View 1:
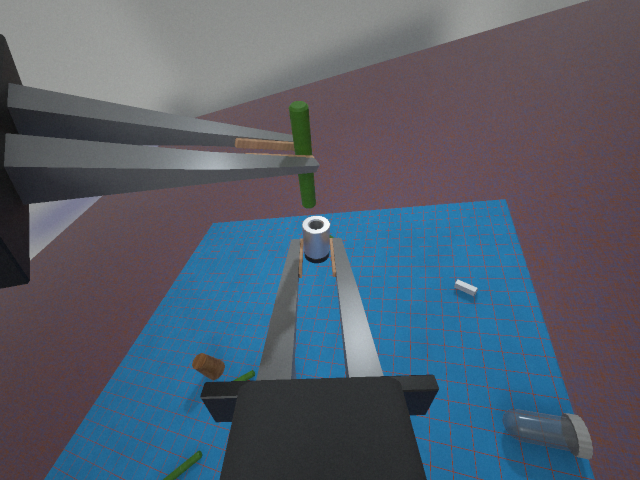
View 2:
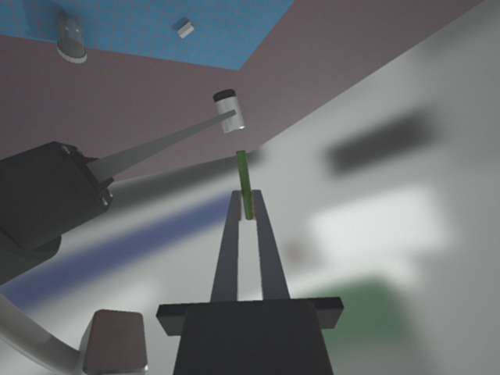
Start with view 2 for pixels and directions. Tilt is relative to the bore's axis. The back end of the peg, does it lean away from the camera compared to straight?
No
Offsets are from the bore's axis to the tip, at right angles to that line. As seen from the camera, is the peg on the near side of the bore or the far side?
near
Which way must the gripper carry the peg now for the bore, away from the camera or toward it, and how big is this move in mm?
Away from the camera, 5 mm.
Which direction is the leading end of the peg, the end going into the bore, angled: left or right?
right
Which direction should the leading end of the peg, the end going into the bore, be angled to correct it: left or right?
left
